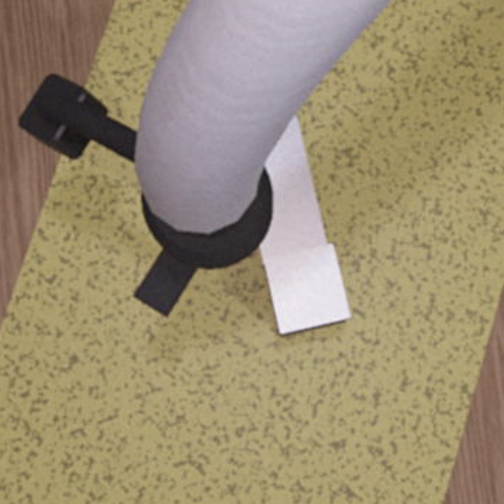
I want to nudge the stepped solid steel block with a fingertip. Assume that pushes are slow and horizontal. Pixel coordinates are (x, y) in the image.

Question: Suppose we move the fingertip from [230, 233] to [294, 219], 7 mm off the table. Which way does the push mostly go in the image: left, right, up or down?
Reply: right

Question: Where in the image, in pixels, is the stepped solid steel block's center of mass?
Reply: [296, 256]

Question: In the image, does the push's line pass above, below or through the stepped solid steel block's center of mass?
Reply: Above it

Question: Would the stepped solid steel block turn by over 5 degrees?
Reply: Yes.
